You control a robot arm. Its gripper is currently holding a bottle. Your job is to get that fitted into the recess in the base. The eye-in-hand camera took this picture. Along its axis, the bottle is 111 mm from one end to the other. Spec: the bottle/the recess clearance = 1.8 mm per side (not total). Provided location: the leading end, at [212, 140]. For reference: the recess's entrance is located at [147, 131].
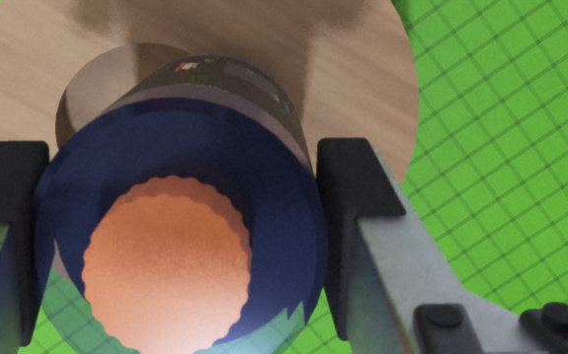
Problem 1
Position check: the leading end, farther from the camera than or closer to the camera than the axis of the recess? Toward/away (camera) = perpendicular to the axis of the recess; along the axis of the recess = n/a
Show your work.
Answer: Leading end at [212, 140], recess at [147, 131]
Gap along the axis ≈ 11.7 mm
Pushed straight in, it lands at [210, 125]
Its miss has a component of 6.4 px closer to the camera
Scale that way ≈ 3.13 px/mm
Offset = 6.4 / 3.13 = 2.0 mm
=> closer
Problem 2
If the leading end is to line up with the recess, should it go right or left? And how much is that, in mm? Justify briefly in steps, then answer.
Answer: Leading end at [212, 140], recess at [147, 131]
Gap along the axis ≈ 11.7 mm
Pushed straight in, it lands at [210, 125]
Its miss has a component of 63.2 px right
Scale that way ≈ 3.37 px/mm
Offset = 63.2 / 3.37 = 18.8 mm
=> left, 18.8 mm
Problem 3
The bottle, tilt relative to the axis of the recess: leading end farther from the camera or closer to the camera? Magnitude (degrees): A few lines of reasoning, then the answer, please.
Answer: Leading end at [212, 140]
50 mm back along its center line: [198, 181]
If it were straight, that would be at [220, 225]
The difference has a component of 40.9 px closer to the camera
At about 4.02 px/mm, that's 40.9 / 4.02 = 10.2 mm
Its rear end leans asin(10.2 / 50) = 12° that way, so its leading end points farther from the camera
=> farther, 12 degrees
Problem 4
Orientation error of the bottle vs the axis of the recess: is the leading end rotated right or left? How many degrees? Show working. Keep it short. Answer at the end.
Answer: Leading end at [212, 140]
50 mm back along its center line: [198, 181]
If it were straight, that would be at [220, 225]
The difference has a component of 22.8 px left
At about 4.45 px/mm, that's 22.8 / 4.45 = 5.1 mm
Its rear end leans asin(5.1 / 50) = 6° that way, so its leading end points right
=> right, 6 degrees
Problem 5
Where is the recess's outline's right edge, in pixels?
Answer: [239, 131]
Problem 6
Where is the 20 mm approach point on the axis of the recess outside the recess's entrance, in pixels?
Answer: [144, 158]
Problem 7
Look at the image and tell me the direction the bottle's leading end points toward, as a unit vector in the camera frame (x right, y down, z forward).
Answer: [0.07, -0.09, 0.99]
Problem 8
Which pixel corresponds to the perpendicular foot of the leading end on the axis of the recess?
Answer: [146, 146]
